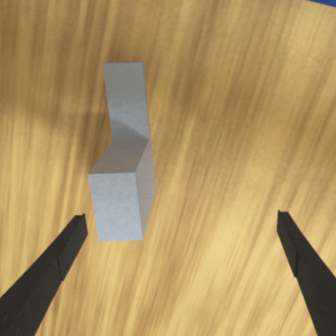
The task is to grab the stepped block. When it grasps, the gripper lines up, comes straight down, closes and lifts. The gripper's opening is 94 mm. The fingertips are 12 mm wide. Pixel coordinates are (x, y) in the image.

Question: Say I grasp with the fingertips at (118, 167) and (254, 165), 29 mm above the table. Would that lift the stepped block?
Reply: No
